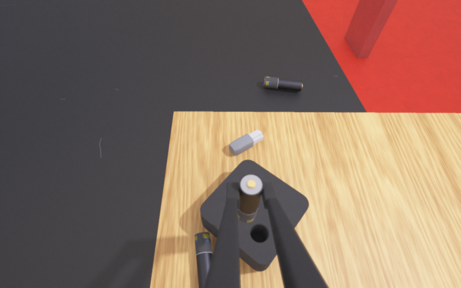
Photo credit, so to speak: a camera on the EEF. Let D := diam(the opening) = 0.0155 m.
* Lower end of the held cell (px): [246, 213]

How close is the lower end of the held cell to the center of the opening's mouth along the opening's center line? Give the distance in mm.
Unclear at this size: probably 25 to 51 mm. A closer look would settle it.
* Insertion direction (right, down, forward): [-0.03, 0.58, 0.82]
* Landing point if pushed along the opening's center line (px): [243, 229]
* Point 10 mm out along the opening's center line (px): [260, 229]
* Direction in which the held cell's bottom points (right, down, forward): [-0.01, 0.56, 0.83]
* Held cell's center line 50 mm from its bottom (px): [251, 184]
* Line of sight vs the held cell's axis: 20.2°
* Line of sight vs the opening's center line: 18.8°
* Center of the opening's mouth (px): [259, 233]
